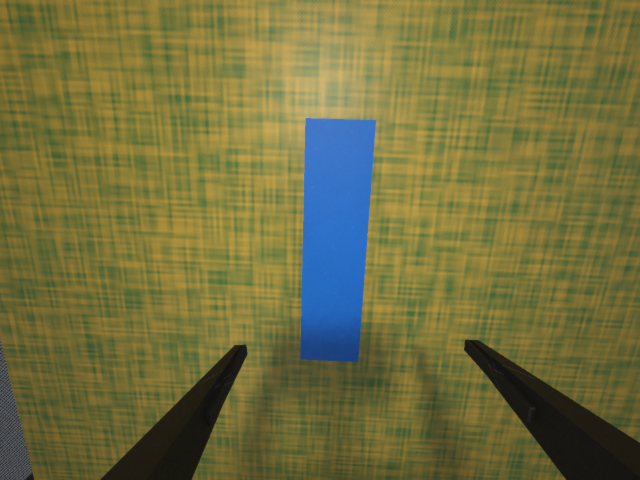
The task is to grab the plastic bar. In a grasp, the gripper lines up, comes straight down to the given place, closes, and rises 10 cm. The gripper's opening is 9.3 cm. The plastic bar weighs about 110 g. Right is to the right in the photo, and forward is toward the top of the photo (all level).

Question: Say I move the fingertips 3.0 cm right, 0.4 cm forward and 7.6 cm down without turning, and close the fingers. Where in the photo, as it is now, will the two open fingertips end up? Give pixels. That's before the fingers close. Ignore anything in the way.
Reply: [319, 279] and [446, 276]

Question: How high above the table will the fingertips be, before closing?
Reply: 0.6 cm

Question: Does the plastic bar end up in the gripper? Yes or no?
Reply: No

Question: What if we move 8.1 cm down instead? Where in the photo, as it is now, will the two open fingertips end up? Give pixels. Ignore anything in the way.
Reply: [281, 281] and [403, 278]

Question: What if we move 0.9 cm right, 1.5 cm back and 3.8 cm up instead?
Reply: [239, 477] and [567, 475]

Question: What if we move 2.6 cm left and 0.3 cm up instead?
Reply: [184, 352] and [404, 348]
